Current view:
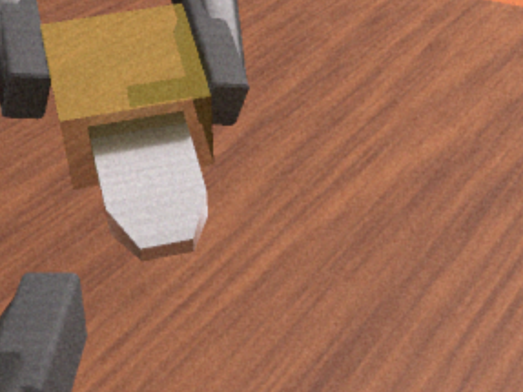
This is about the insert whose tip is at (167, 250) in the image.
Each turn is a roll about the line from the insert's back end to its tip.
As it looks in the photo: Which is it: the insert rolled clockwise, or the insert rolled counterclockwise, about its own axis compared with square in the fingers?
counterclockwise
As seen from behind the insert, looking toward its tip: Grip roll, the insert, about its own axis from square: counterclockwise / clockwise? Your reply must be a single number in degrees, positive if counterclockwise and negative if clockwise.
-17
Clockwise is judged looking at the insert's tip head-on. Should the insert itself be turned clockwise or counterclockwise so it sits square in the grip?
clockwise
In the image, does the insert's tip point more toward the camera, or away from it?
toward
